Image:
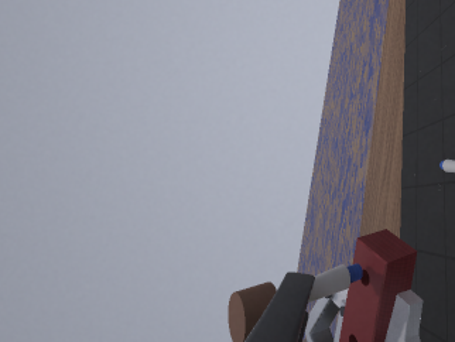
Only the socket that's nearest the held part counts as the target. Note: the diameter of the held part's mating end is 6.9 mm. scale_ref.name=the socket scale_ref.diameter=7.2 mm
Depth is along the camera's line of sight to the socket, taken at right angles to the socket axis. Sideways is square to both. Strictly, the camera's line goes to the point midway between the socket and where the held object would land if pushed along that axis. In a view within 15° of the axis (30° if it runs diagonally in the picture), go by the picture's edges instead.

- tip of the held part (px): (358, 271)
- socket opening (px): (364, 277)
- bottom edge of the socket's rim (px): (366, 286)
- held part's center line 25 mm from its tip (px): (311, 289)
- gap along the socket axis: 3.8 mm
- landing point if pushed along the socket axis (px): (364, 268)
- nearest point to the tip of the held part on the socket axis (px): (358, 280)
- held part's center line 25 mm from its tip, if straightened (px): (312, 288)
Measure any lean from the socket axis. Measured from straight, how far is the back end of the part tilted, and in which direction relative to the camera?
3°, away from the camera
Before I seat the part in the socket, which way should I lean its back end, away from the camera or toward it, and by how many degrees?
Toward the camera, by 3 degrees.
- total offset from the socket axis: 3.9 mm
